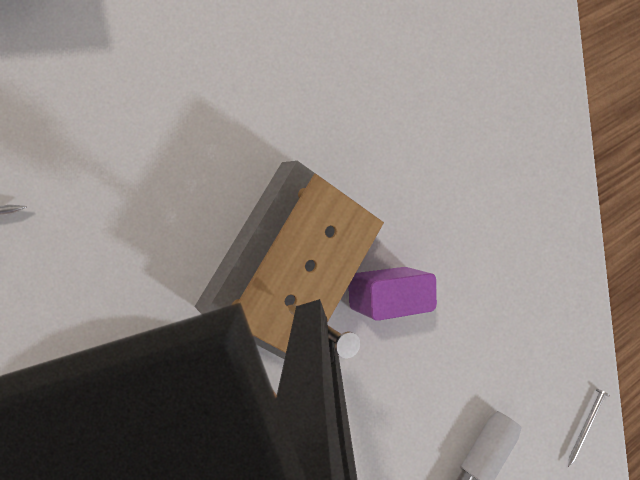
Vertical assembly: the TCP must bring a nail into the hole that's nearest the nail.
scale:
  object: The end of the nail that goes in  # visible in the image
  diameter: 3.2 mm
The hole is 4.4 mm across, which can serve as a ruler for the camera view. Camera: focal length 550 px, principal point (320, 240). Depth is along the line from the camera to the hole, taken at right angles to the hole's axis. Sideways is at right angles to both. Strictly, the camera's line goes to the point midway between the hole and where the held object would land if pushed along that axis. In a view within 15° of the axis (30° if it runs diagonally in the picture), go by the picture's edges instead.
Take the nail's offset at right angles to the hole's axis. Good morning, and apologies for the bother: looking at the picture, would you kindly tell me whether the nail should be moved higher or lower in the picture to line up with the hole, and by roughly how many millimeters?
Higher, by 1.8 mm
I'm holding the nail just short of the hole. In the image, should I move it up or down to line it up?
up
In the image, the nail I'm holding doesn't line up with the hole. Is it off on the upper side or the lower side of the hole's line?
lower
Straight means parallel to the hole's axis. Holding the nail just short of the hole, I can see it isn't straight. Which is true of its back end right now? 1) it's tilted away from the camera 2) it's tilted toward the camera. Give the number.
1
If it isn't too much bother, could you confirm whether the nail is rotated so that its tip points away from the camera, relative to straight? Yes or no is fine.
No
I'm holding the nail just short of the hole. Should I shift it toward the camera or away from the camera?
I should shift it away from the camera.
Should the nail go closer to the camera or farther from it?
Farther
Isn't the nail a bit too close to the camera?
Yes
